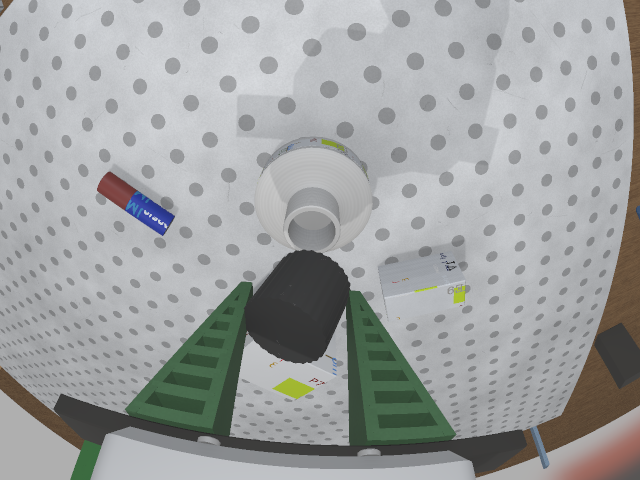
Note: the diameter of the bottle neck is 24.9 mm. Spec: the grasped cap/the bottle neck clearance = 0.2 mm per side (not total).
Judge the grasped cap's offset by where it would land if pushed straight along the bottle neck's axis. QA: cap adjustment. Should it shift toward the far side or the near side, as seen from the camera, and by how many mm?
Near side, 8 mm

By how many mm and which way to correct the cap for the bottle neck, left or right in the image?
1 mm left

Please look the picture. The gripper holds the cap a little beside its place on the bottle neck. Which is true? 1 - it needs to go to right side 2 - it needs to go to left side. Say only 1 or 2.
2

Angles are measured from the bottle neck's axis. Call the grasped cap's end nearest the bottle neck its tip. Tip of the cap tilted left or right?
Right

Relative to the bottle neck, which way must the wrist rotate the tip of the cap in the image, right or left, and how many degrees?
Left, 19 degrees
